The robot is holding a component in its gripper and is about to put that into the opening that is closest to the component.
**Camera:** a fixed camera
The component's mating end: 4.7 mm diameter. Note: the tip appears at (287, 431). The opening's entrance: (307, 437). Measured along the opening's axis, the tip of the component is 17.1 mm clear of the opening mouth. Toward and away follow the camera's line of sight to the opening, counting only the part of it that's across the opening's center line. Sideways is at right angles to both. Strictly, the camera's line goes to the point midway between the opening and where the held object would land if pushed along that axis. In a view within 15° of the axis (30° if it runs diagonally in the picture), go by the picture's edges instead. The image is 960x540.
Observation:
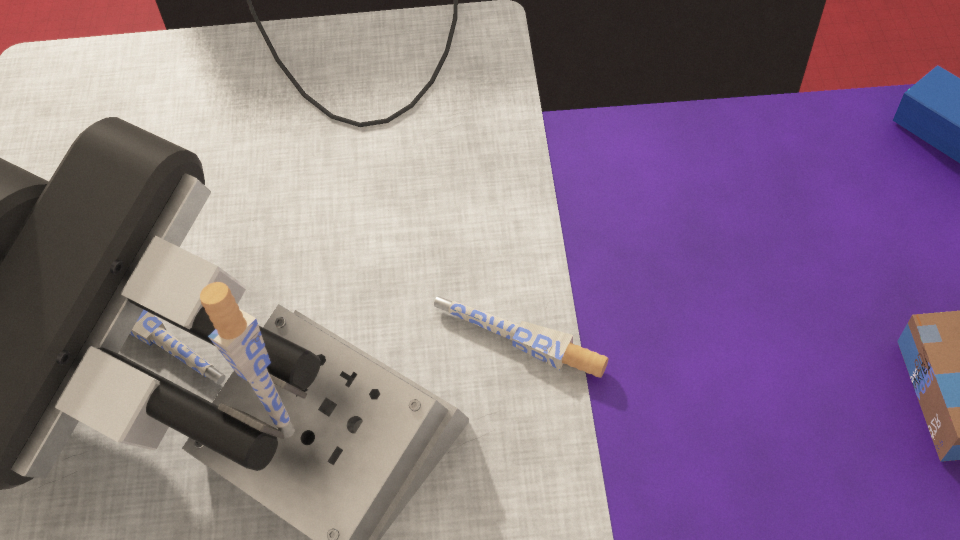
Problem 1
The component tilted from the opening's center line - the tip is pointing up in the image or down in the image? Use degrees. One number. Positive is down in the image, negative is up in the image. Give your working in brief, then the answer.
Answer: Tip at (287, 431)
50 mm back along its center line: (240, 343)
If it were straight, that would be at (222, 400)
The difference has a component of 59.8 px up in the image
At about 3.41 px/mm, that's 59.8 / 3.41 = 17.5 mm
Its tail end leans asin(17.5 / 50) = 20° that way, so its tip points down in the image
=> 20
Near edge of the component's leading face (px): (293, 434)
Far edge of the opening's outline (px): (301, 434)
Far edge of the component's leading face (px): (282, 429)
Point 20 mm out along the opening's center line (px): (285, 427)
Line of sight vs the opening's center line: 24°
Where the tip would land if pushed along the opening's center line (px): (306, 440)
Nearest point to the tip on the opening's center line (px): (289, 428)
